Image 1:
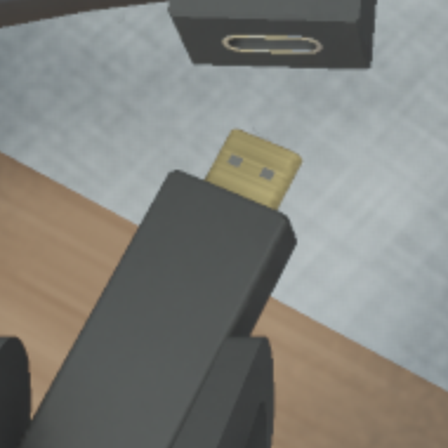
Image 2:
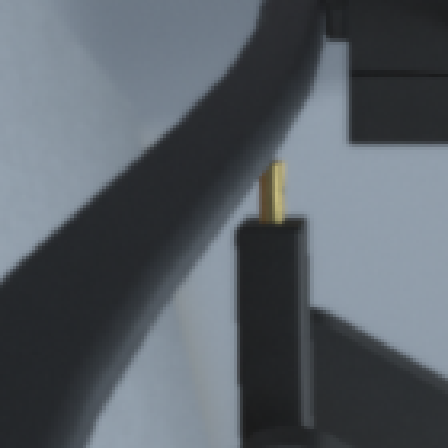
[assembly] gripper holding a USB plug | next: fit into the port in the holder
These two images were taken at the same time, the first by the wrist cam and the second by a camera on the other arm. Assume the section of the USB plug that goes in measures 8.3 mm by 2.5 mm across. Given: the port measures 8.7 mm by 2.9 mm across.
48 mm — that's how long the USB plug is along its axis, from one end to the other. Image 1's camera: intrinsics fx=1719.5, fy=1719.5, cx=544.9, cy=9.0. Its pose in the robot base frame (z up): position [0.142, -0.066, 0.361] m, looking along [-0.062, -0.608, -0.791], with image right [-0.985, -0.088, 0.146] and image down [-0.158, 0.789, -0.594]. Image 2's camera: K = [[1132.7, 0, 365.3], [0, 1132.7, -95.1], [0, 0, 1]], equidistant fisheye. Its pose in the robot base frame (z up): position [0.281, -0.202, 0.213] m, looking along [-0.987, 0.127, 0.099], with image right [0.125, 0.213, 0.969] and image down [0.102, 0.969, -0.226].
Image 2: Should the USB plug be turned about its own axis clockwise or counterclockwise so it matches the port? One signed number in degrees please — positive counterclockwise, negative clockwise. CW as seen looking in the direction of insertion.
0
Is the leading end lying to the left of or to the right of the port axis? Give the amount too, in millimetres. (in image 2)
left, 14.9 mm
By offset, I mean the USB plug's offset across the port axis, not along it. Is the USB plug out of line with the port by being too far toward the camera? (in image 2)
Yes
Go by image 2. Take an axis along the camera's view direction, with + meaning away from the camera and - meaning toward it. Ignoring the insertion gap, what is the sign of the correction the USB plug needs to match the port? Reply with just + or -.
+
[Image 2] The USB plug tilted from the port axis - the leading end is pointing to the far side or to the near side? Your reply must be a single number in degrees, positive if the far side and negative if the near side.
21
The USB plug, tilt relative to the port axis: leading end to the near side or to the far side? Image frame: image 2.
far side
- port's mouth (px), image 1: (272, 44)
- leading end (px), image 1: (268, 143)
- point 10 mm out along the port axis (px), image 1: (261, 141)
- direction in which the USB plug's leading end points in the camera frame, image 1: [0.39, -0.83, 0.41]
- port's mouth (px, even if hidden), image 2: (401, 116)
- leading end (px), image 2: (272, 160)
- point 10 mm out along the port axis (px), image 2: (400, 195)
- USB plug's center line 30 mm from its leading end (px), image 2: (277, 413)
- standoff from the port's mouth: 4.7 mm
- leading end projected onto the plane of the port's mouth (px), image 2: (271, 123)
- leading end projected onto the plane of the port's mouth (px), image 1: (272, 101)
